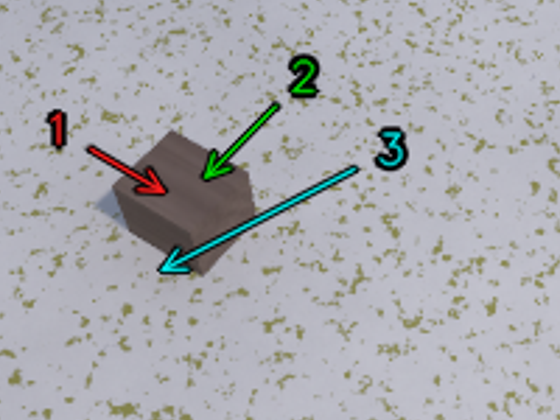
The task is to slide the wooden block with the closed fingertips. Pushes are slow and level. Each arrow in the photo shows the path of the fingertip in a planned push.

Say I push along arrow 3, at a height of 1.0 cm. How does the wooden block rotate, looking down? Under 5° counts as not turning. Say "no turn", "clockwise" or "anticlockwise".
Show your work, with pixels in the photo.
The push goes from (355, 169) to (162, 269).
In the photo, it goes mostly left.
The center of mass is at (187, 202).
The push's line passes below the center of mass.
Pushing left, below the center of mass, turns it clockwise.
Answer: clockwise
